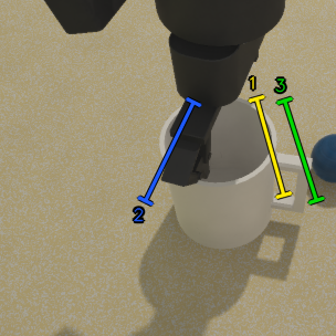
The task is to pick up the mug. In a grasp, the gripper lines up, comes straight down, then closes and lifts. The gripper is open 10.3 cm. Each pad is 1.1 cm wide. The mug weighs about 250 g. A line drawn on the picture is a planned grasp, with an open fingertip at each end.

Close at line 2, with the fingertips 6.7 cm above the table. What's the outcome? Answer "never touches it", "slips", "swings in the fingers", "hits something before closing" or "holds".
slips
